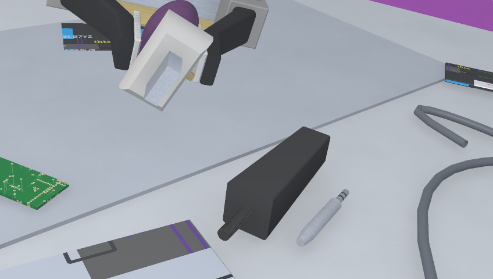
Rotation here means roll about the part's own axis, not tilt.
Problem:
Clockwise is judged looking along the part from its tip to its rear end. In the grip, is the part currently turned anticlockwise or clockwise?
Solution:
clockwise
